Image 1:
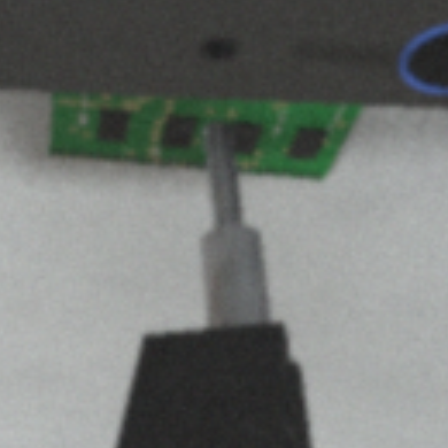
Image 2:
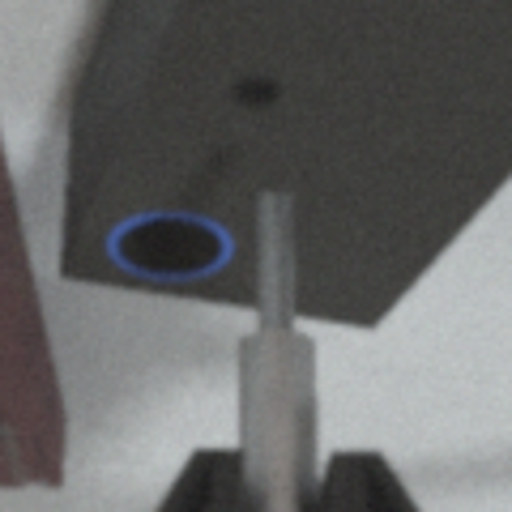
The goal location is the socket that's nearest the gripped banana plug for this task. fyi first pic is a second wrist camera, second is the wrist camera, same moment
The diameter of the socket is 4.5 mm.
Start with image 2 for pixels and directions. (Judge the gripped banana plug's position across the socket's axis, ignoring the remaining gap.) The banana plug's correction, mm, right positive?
-1.8 mm
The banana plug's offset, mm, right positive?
1.8 mm
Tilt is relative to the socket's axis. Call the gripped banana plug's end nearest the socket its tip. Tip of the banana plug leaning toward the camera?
Yes
